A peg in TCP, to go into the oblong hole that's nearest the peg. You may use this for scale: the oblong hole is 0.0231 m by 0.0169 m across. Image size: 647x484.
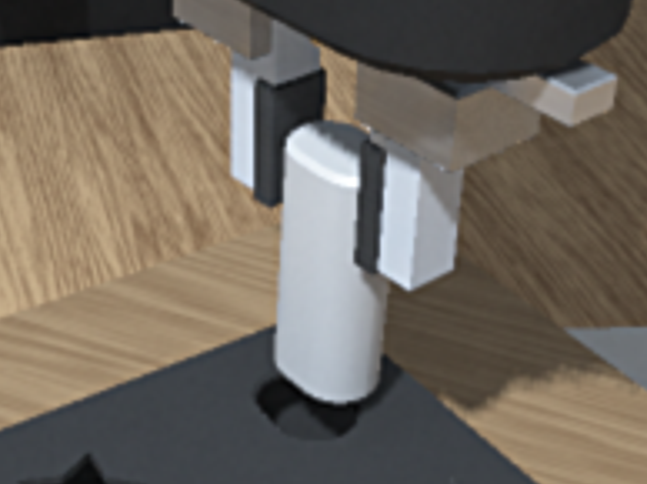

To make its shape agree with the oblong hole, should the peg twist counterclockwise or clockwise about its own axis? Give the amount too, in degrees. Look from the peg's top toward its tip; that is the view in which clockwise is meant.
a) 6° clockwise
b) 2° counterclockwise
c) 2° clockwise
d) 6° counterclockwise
a
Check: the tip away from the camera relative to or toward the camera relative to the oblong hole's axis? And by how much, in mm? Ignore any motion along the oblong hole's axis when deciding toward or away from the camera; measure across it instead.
Away, 3 mm
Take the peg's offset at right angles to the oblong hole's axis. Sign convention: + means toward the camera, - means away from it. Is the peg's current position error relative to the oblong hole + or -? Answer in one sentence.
The error is -.
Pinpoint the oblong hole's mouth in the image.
(306, 402)
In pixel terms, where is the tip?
(326, 370)
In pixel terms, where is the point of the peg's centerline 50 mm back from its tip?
(343, 158)
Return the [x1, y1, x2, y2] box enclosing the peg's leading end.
[281, 341, 371, 401]
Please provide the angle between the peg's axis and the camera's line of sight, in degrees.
50°
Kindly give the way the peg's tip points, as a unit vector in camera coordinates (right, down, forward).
[-0.08, 0.80, 0.60]
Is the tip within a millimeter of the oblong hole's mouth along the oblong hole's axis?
No
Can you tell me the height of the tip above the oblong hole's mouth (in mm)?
6 mm
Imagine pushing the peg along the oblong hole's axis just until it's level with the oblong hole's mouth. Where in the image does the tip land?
(325, 393)
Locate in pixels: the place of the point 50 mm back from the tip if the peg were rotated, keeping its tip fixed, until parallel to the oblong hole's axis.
(336, 153)
